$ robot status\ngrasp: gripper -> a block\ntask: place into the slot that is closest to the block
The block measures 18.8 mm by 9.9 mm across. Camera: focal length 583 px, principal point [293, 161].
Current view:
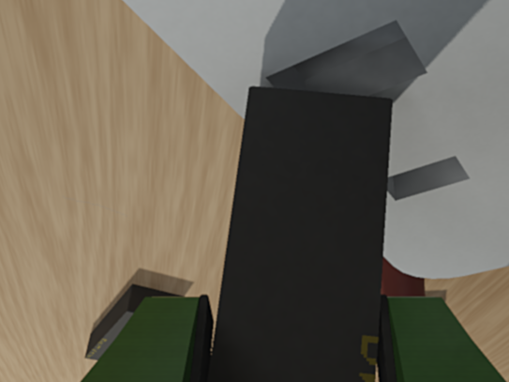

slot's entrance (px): [345, 75]
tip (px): [319, 105]
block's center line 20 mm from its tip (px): [305, 249]
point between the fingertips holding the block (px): [293, 307]
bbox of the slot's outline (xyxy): [265, 19, 427, 120]
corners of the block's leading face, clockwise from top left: [249, 84], [393, 97], [383, 124], [255, 112]
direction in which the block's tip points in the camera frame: [0.11, -0.95, 0.29]
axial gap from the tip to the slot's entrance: 2.5 mm
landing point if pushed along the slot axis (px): [319, 92]
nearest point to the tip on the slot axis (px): [346, 88]
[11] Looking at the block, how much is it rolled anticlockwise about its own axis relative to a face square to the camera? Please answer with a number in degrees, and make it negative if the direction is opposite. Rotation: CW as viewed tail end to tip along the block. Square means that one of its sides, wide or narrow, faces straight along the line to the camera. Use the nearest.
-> +1
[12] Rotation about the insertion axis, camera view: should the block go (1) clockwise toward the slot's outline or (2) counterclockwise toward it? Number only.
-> 2
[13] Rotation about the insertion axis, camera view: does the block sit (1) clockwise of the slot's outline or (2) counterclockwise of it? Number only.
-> 1
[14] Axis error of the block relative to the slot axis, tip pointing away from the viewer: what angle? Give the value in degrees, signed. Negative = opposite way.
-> -20
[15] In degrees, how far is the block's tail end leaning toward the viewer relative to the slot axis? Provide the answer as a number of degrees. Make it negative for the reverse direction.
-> -20
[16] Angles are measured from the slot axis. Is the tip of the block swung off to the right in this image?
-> Yes.
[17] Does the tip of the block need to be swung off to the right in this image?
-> No.
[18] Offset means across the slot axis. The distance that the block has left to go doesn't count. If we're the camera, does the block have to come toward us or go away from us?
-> toward us
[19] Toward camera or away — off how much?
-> 3.2 mm away from the camera.
